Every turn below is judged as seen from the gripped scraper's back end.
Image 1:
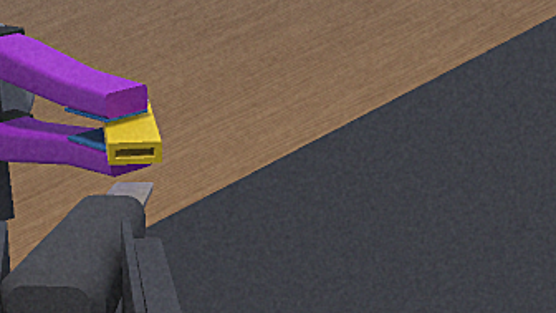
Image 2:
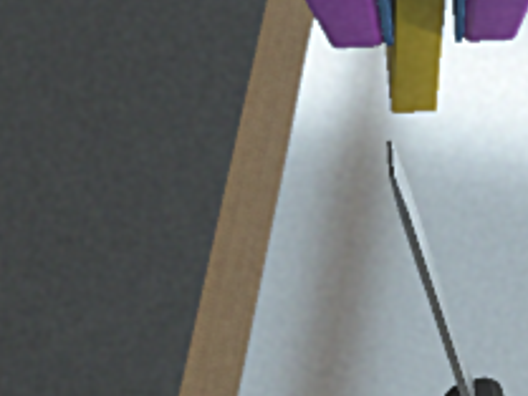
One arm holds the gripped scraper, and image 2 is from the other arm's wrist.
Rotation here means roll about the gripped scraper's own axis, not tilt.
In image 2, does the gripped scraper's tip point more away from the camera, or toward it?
toward
